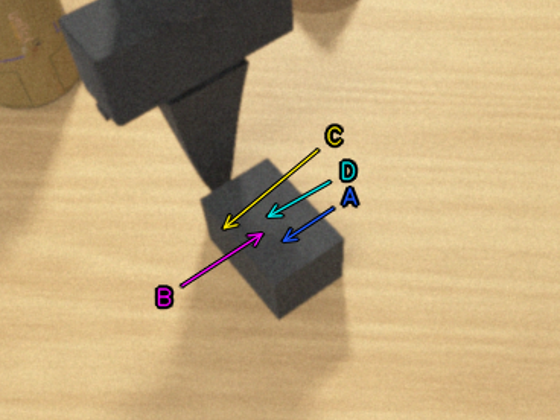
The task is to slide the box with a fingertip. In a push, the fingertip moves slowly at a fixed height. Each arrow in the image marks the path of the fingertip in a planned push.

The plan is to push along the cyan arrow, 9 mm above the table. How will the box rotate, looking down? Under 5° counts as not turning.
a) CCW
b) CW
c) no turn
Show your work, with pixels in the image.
The push goes from [329, 181] to [268, 216].
In the image, it goes mostly left.
The center of mass is at [273, 238]. Projected to the push's height, it's at [274, 249].
The push's line passes above the center of mass.
Pushing left, above the center of mass, turns it counterclockwise.
Answer: a
